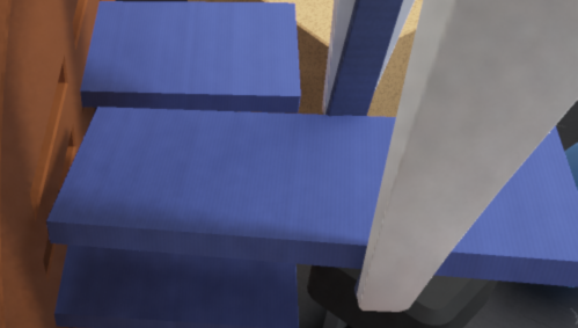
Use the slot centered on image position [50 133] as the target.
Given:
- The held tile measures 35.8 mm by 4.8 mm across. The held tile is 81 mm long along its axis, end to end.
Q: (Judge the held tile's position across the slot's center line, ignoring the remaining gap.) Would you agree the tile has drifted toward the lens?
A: Yes

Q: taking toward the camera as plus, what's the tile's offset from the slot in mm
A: +3.4 mm

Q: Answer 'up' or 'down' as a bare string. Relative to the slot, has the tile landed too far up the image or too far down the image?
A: down

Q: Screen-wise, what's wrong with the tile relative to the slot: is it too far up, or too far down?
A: It's too far down on the screen.

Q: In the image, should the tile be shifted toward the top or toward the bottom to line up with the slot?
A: Toward the top

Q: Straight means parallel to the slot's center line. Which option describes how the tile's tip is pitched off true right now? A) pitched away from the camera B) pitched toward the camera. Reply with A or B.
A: A

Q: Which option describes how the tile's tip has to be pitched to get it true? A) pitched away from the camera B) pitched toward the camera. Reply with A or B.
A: B

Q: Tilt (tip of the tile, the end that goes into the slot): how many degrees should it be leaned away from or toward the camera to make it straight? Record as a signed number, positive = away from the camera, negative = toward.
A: -6.8°
